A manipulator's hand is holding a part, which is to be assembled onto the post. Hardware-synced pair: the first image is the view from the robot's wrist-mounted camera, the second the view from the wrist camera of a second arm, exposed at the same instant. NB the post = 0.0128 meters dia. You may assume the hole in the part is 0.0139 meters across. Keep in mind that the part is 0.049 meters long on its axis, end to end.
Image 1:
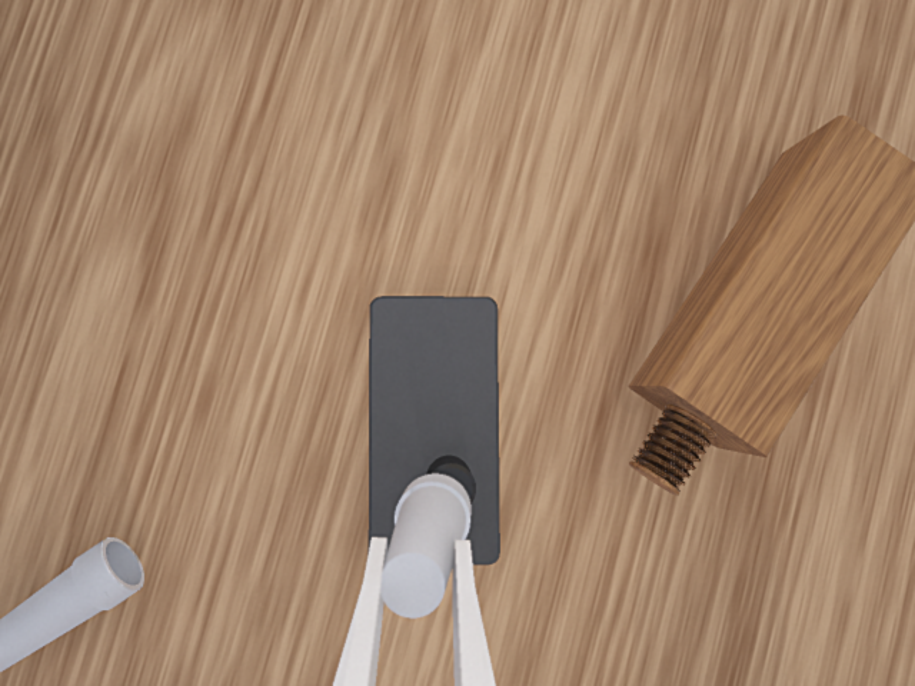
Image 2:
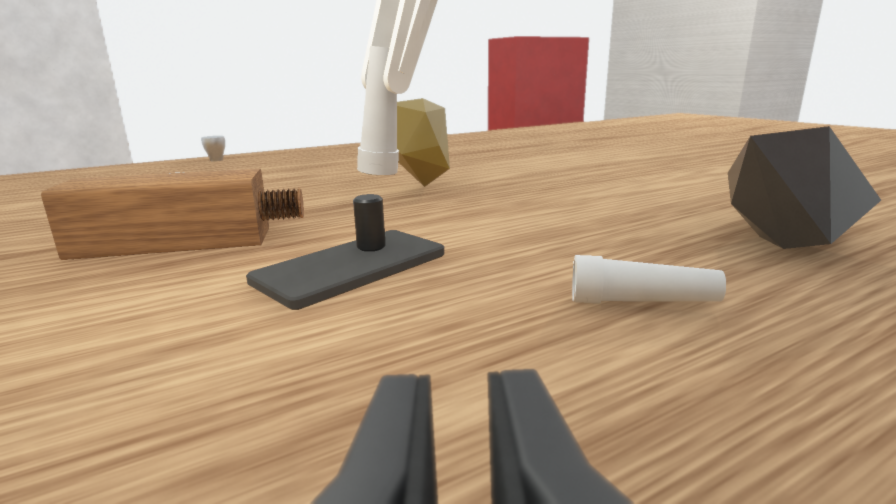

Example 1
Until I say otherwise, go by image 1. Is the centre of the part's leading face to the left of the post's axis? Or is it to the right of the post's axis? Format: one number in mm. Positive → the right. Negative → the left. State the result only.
-4.2
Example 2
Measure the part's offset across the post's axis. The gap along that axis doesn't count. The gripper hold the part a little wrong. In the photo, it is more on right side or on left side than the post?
Left side
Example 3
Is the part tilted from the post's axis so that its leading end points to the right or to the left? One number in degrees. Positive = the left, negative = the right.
-5
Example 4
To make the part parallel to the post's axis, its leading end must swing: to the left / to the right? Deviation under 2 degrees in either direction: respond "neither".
Left
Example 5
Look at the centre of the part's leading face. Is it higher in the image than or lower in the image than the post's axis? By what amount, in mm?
2.9 mm lower
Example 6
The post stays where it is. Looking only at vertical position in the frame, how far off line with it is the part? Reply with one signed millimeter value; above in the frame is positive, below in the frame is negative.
-2.9 mm
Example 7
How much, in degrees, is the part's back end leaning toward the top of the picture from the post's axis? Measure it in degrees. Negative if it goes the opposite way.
-4
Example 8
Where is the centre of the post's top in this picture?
(451, 489)
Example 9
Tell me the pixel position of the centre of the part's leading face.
(435, 509)
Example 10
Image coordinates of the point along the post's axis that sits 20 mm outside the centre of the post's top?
(454, 502)
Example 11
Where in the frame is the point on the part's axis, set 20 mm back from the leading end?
(427, 533)
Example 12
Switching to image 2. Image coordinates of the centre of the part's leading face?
(377, 171)
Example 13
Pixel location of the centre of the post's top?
(367, 197)
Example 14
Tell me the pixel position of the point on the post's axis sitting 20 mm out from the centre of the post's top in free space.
(364, 150)
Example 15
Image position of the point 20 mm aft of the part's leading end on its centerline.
(379, 122)
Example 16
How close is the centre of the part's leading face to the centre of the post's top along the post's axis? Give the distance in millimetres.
11.3 mm
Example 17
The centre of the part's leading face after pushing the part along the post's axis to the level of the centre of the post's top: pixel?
(379, 197)
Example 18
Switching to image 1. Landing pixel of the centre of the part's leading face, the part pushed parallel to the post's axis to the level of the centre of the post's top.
(434, 501)
